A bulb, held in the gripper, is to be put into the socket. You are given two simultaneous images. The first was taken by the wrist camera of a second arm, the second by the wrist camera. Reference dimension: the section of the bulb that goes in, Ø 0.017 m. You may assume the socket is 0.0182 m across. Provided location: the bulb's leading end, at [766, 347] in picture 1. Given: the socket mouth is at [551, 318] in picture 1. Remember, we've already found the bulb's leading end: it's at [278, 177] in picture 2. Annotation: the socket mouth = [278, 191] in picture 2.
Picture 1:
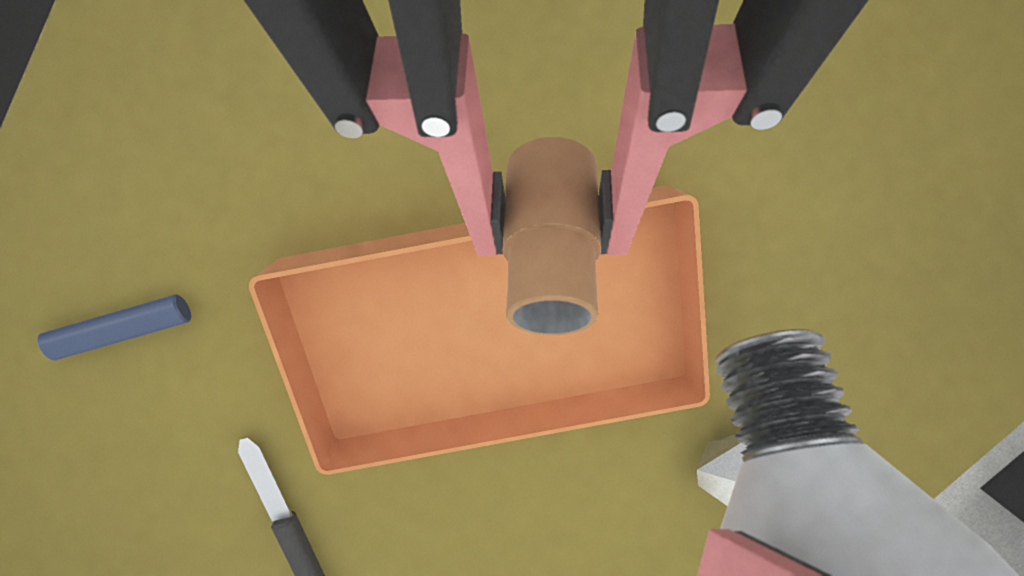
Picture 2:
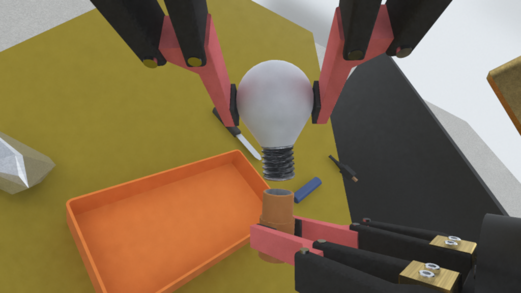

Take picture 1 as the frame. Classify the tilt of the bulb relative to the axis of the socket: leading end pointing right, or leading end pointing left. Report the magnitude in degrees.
left, 7 degrees
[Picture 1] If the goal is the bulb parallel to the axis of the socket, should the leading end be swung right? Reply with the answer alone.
yes
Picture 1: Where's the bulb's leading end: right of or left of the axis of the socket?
right
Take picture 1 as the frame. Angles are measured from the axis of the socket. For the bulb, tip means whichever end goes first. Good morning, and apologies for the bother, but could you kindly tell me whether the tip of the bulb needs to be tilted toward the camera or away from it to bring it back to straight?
Away
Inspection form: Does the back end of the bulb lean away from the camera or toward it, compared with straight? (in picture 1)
The back end leans 3° away from the camera.
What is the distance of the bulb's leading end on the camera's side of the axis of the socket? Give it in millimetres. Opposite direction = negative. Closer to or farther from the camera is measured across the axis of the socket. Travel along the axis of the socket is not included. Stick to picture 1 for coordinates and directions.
22.9
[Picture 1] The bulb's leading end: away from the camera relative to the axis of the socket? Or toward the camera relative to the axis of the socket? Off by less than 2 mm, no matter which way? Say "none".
toward
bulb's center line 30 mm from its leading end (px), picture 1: [834, 554]
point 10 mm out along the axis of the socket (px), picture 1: [552, 358]
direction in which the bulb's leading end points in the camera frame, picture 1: [-0.09, -0.89, 0.45]
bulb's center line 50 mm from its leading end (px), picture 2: [273, 77]
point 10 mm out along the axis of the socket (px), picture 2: [279, 177]
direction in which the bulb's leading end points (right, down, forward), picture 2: [0.06, 0.99, 0.14]
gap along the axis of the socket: 19.0 mm
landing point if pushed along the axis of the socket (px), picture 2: [277, 213]
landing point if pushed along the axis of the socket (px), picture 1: [745, 248]
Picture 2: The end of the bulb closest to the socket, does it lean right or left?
It leans right.
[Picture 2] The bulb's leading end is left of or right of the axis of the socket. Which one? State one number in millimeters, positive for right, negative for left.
-0.2
